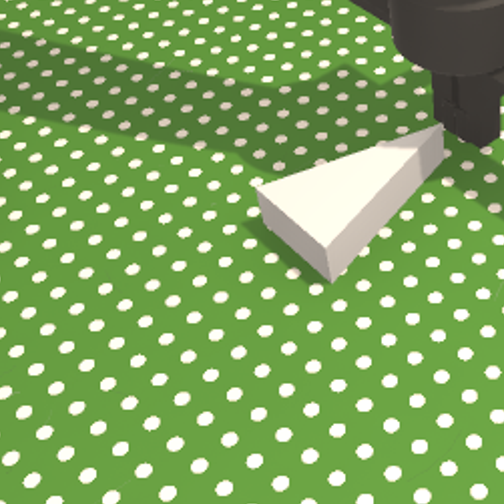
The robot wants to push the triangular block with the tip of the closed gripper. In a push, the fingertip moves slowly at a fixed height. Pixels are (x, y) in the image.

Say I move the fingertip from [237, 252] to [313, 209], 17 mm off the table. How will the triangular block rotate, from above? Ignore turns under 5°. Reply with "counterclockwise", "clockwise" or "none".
none
